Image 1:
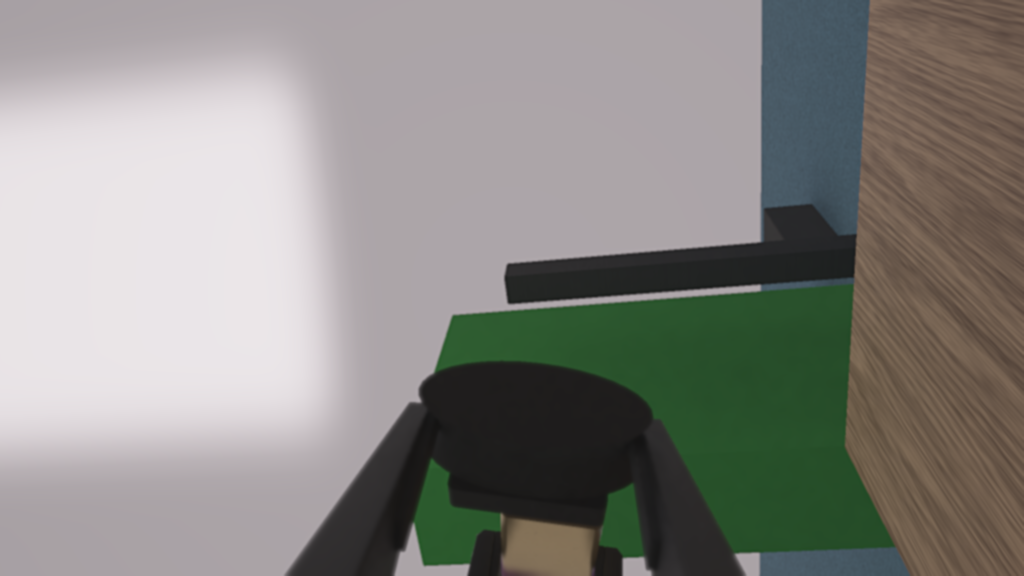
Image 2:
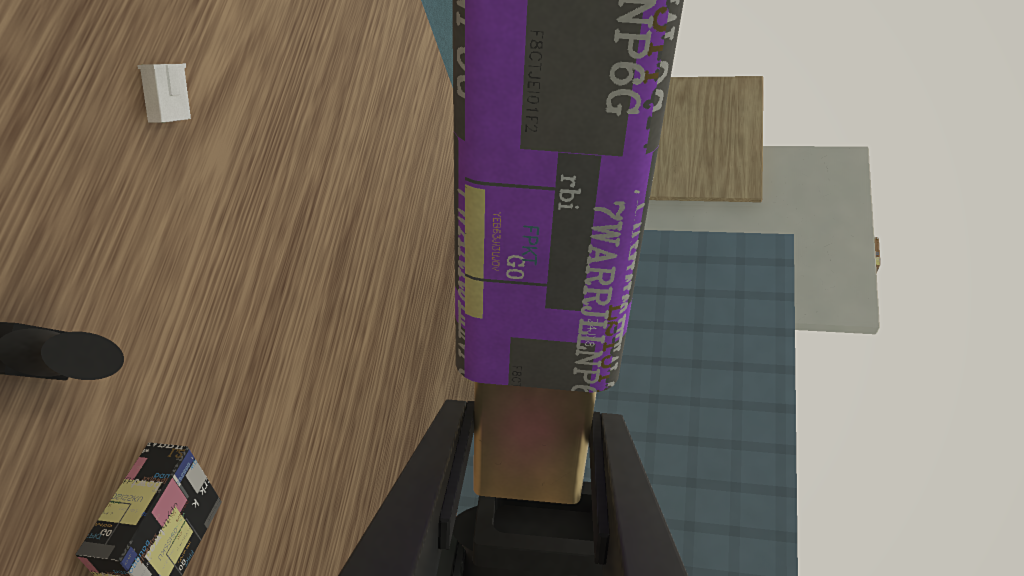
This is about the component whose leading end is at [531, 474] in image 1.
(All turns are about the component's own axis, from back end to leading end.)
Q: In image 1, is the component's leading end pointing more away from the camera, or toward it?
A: Away
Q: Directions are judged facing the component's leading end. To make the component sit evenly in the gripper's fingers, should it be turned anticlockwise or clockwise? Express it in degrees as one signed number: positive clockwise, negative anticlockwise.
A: 4.1
